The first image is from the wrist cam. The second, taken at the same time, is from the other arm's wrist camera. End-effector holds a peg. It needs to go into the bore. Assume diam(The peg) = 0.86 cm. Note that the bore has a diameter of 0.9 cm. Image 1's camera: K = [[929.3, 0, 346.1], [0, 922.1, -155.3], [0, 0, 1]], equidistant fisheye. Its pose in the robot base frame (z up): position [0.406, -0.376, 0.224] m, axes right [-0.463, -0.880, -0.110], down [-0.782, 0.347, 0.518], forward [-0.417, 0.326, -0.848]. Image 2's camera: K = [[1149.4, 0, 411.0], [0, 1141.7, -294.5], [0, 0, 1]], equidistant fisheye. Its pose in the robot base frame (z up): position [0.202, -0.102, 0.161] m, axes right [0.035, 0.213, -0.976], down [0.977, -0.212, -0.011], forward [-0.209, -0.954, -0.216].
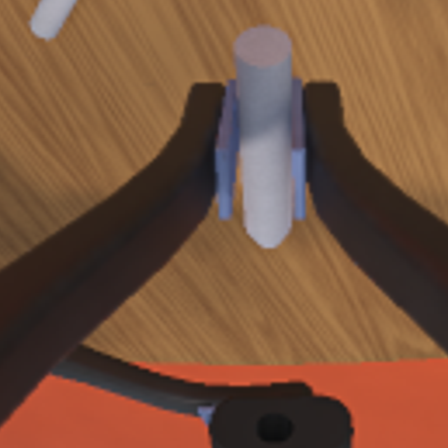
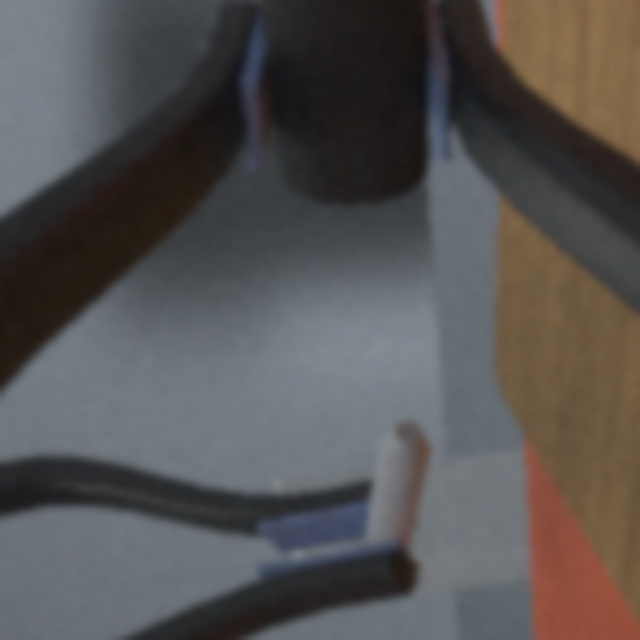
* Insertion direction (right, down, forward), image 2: [-0.03, -0.96, -0.29]
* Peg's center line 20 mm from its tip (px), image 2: [397, 492]
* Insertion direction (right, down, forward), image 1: [-0.02, 0.90, 0.43]
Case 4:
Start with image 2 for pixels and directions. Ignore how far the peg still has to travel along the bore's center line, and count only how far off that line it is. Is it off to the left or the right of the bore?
right
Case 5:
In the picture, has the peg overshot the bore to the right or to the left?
It has overshot to the right.
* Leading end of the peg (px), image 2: [408, 431]
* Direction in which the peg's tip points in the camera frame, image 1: [-0.04, 0.84, 0.54]
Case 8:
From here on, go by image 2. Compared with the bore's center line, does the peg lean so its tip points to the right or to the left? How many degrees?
Right, 7°
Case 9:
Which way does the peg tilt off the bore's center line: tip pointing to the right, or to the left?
Right
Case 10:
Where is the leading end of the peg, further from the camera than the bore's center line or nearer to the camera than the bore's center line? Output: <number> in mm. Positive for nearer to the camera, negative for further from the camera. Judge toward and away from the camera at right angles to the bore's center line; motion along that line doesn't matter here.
-1
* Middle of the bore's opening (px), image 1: [274, 427]
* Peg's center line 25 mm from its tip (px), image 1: [266, 160]
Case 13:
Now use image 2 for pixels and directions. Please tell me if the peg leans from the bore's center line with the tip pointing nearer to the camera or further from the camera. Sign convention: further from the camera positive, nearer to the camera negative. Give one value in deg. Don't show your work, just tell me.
-1
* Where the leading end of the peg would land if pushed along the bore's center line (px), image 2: [392, 128]
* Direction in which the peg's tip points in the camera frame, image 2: [0.10, -0.95, -0.30]
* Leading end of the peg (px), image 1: [268, 237]
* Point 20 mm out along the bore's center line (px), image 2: [357, 243]
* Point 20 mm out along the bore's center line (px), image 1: [271, 387]
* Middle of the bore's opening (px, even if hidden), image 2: [349, 135]
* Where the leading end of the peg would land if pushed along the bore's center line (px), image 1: [279, 408]
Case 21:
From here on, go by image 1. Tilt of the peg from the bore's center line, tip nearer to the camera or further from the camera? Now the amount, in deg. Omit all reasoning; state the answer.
Further, 8°
